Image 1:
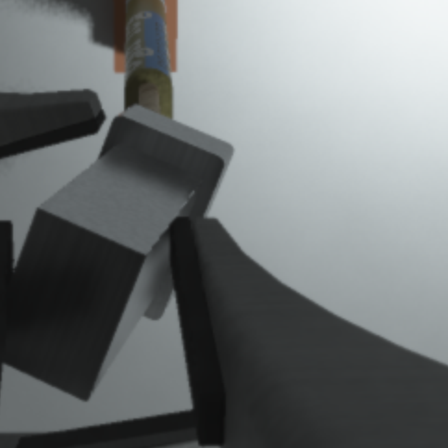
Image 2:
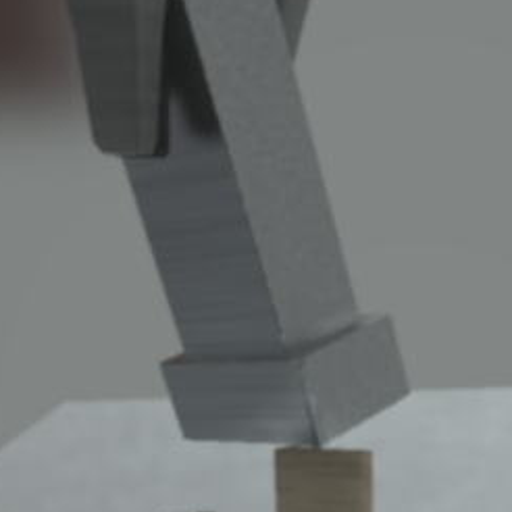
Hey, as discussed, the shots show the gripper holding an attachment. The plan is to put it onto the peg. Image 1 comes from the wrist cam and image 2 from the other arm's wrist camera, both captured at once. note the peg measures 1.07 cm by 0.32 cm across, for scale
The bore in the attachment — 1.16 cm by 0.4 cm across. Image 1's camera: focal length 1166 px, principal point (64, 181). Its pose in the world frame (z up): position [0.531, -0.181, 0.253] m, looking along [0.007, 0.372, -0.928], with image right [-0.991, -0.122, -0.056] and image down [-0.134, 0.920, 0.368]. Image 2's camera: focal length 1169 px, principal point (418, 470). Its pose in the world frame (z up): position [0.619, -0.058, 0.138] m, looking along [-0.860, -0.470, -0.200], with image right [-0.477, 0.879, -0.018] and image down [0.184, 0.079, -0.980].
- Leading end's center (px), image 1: (152, 202)
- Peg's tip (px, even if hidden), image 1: (151, 213)
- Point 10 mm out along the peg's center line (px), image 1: (153, 246)
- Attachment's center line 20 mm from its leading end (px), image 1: (115, 244)
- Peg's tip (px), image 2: (322, 451)
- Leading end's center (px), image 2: (295, 419)
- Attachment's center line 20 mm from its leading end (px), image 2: (239, 228)
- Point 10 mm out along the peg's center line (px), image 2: (318, 353)
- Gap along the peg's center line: 0.32 cm
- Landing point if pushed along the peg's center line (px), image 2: (297, 449)
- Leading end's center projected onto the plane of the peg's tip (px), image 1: (151, 192)

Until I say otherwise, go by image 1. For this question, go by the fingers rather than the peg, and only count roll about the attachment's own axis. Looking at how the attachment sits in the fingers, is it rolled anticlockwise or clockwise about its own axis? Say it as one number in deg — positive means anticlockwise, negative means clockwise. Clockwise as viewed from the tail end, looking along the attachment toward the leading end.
-21.9

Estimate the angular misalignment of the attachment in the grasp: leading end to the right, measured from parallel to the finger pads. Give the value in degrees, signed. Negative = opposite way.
+14.4

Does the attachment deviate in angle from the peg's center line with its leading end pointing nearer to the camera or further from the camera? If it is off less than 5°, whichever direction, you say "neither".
Further

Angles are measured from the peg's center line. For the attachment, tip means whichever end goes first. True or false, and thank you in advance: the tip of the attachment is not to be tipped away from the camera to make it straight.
True

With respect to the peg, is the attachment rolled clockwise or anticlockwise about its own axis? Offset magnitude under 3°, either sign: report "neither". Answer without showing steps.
Clockwise

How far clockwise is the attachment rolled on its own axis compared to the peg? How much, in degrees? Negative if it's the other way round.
+20.5

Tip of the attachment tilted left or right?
Right

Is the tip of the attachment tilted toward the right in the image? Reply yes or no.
yes

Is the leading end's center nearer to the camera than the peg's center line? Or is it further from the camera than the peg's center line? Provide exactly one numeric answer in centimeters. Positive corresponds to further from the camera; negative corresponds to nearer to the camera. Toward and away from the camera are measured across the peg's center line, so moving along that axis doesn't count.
-0.29

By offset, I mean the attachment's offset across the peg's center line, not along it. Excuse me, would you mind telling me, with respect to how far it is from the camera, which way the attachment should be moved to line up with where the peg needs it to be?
Farther from the camera

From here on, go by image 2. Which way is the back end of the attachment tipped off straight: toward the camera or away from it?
The back end is tipped toward the camera.

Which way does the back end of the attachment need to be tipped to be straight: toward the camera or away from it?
The back end needs to be tipped away from the camera.

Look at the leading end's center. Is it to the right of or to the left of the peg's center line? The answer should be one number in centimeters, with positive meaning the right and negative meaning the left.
-0.26
